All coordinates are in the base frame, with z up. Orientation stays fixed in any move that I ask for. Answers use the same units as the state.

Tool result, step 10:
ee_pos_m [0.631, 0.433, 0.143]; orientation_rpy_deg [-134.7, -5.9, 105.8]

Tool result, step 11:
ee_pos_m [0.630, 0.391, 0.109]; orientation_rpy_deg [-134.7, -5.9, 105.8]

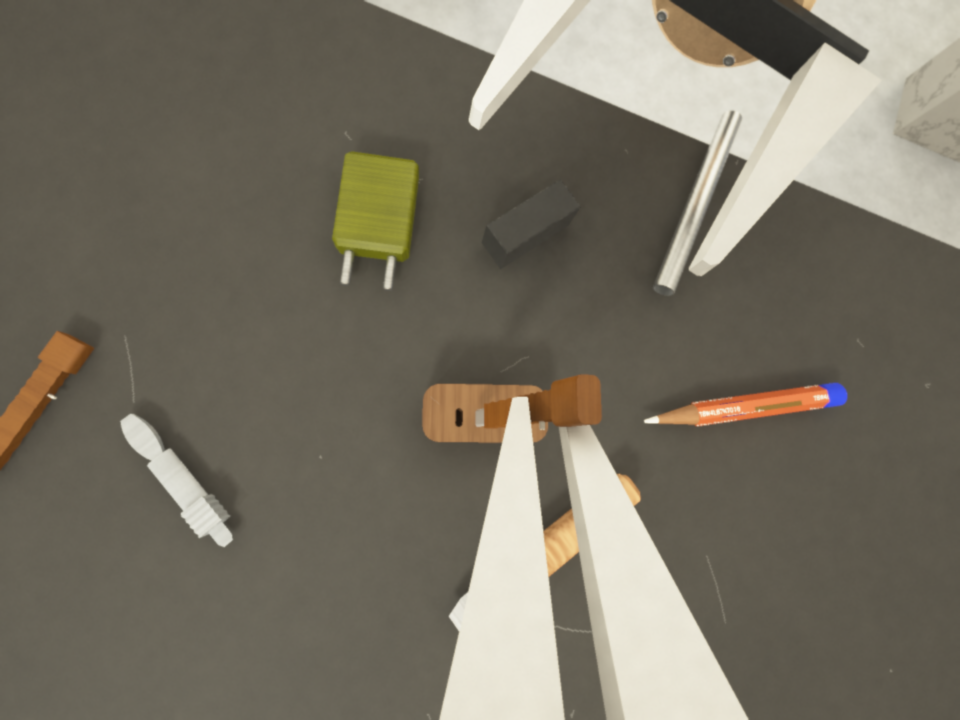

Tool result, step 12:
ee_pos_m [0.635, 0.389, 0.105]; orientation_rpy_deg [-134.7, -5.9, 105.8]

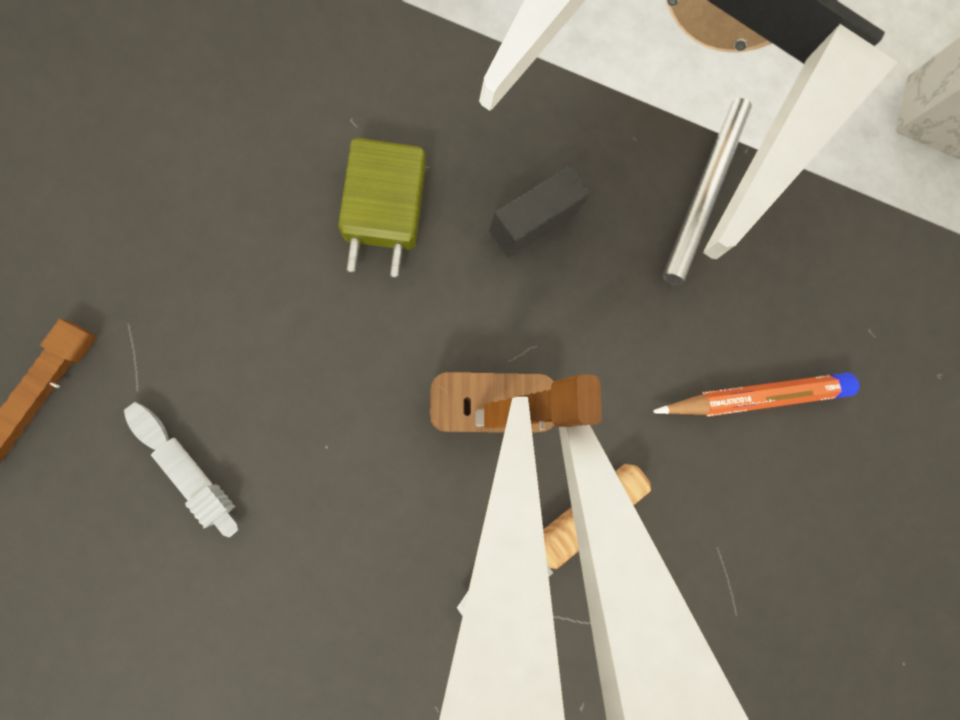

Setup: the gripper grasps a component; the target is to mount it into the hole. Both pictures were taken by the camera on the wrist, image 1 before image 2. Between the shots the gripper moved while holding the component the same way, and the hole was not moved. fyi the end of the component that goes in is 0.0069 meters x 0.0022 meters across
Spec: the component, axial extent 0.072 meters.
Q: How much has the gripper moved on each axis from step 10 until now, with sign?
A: [0.004, -0.044, -0.038]

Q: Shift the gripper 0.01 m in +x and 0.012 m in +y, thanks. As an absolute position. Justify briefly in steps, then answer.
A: Now at [0.635, 0.389, 0.105]
Move by [0.010, 0.012, 0.000]
x: 0.635 + 0.010 = 0.645
y: 0.389 + 0.012 = 0.401
z: 0.105 + 0.000 = 0.105
Final answer: [0.645, 0.401, 0.105]
